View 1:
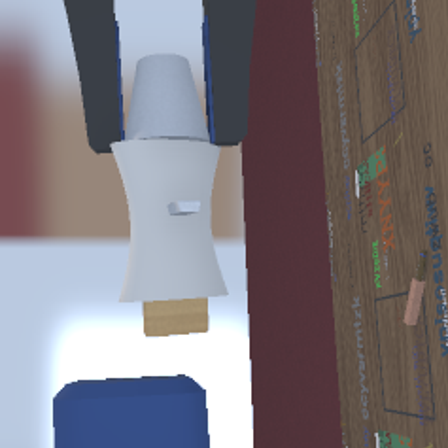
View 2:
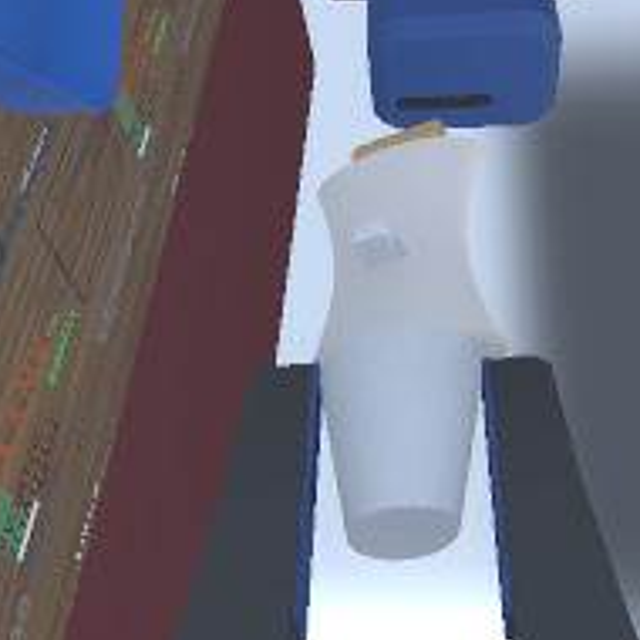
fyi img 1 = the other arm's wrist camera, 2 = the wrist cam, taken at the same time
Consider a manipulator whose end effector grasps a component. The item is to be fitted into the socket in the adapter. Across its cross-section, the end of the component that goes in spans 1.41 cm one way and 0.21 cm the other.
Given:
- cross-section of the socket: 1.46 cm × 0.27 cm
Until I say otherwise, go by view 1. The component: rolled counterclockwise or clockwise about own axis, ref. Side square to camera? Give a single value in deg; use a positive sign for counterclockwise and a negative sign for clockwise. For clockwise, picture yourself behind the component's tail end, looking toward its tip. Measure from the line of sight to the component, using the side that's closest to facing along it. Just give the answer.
25

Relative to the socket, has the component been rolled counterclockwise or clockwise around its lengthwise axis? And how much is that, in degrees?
counterclockwise, 21°

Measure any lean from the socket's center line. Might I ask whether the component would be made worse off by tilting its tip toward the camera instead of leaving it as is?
No

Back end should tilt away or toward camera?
away

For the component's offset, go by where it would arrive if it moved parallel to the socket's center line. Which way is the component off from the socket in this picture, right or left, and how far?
Right, 7.0 mm

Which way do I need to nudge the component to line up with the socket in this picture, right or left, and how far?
Left, 7.0 mm

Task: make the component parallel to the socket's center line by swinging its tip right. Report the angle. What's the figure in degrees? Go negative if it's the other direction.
1

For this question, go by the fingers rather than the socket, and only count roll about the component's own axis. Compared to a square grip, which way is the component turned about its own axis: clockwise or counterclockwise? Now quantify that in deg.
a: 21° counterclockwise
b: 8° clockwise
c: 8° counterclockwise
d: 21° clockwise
a

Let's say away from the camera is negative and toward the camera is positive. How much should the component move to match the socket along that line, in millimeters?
-1.7 mm

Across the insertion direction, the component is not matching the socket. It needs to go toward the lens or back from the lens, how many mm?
Back from the lens, 1.7 mm.
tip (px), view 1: (177, 334)
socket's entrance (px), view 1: (145, 377)
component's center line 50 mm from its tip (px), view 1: (164, 87)
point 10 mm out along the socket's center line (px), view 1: (142, 328)
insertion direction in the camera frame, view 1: [0.05, 0.99, -0.16]
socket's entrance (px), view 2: (444, 102)
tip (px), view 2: (398, 138)
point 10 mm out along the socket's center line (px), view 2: (448, 154)
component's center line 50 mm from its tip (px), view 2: (402, 480)
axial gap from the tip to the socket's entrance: 8.2 mm
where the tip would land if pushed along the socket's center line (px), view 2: (397, 95)
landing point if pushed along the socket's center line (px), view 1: (180, 376)

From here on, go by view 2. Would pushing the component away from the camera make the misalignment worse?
No

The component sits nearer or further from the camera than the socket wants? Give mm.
Nearer, 2.0 mm.

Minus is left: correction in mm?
6.9 mm
